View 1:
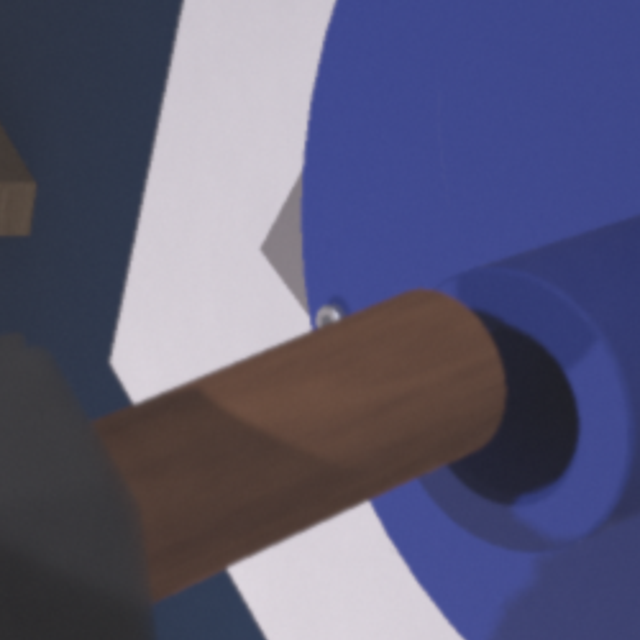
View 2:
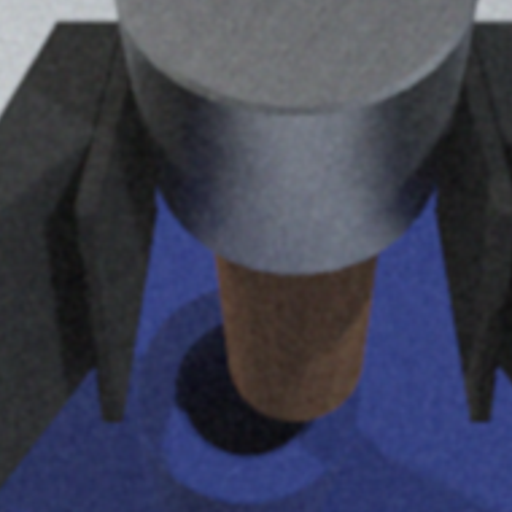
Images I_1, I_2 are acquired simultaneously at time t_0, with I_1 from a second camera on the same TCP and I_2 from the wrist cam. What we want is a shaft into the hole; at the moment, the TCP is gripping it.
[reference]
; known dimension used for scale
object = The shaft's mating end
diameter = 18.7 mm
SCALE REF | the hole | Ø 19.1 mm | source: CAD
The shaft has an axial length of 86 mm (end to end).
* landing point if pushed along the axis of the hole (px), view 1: [484, 355]
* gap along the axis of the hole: 7.3 mm
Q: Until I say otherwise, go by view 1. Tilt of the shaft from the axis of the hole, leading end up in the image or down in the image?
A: up
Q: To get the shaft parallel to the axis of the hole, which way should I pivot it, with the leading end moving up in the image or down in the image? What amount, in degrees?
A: 3.5 deg down
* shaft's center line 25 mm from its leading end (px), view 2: [296, 282]
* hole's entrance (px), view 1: [497, 415]
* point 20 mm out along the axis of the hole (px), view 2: [254, 338]
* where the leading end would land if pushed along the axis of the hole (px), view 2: [292, 372]
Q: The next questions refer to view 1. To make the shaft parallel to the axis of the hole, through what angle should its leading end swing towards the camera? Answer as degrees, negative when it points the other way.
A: -2.4
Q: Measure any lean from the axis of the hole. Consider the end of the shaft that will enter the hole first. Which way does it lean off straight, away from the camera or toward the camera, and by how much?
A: Toward the camera, 2.4°
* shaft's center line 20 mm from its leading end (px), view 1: [286, 439]
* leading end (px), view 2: [296, 355]
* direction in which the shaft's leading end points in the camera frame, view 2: [0.00, 0.51, 0.86]
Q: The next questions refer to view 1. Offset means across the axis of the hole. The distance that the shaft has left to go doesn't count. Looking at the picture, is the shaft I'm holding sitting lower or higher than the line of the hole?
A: higher
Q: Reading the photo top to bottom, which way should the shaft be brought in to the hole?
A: Toward the bottom
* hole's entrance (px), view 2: [248, 388]
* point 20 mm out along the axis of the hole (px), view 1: [357, 468]
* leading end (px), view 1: [434, 373]
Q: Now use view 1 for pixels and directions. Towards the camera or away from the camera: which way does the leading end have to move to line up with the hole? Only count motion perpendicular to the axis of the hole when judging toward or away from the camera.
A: away
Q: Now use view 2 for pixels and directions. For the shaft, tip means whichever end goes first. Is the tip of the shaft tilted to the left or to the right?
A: The tip is tilted to the right.
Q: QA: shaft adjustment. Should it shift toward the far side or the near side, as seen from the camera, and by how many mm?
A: Near side, 3.4 mm
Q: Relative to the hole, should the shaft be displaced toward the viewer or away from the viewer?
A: Toward the viewer
